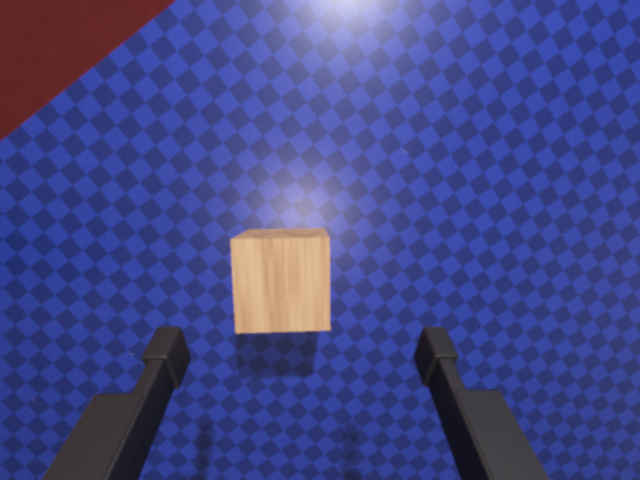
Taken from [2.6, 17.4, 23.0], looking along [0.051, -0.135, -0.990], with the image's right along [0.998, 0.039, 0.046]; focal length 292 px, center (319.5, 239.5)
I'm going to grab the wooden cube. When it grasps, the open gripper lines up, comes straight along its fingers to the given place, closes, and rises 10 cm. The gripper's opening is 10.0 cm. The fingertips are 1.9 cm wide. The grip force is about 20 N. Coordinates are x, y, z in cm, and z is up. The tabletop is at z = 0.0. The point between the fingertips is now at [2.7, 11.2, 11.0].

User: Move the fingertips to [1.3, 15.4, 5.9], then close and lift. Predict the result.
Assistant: It's held firmly, and lifts cleanly.

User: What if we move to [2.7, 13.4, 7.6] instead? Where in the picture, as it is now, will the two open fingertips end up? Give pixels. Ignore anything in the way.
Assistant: [212, 273] and [397, 275]
